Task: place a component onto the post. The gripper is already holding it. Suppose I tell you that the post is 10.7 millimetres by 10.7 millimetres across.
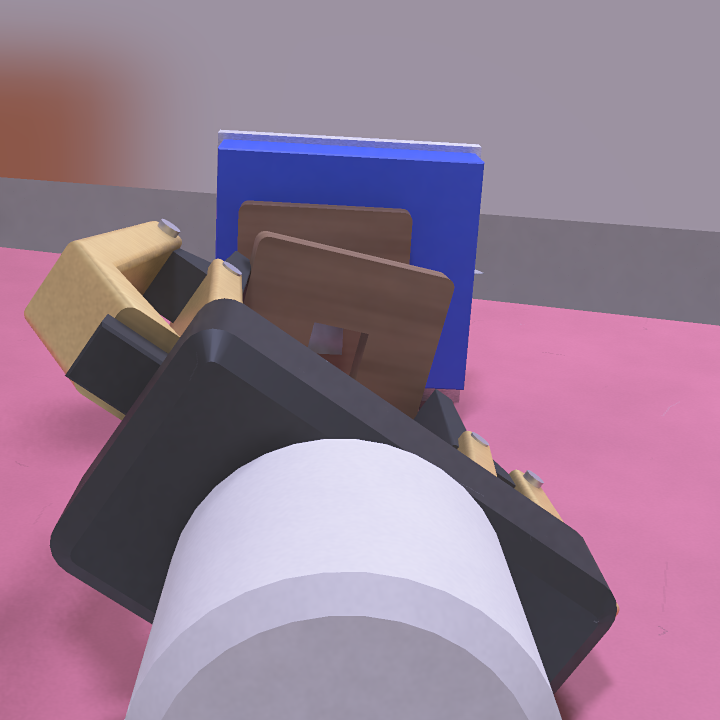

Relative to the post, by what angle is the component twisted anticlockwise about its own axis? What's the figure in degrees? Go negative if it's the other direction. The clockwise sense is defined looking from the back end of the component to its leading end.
-12

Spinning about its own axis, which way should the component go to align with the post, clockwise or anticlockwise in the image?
It should go anticlockwise.

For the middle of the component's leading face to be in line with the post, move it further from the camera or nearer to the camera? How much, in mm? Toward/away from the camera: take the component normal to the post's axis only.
1.7 mm nearer

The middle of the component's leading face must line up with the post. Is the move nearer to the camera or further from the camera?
Nearer

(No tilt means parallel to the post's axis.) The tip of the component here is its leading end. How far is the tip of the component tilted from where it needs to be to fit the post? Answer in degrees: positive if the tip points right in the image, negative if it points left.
-9°

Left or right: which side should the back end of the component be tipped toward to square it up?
Left

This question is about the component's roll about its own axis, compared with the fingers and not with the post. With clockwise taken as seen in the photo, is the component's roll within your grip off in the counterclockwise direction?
Yes

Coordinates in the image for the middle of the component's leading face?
(329, 346)

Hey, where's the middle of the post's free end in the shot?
(321, 333)

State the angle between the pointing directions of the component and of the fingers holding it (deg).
9

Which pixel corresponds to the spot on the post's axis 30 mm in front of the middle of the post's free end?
(321, 369)

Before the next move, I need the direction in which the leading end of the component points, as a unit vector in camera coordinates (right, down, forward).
[-0.19, -0.30, 0.94]

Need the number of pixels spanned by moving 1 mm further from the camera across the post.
3.9

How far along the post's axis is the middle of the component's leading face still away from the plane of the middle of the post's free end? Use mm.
5.6 mm

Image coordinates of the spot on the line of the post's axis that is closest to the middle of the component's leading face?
(321, 339)

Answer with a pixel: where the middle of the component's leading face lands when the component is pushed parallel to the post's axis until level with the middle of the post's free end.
(329, 339)

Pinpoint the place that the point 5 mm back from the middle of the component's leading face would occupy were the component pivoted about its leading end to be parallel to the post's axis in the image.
(329, 352)
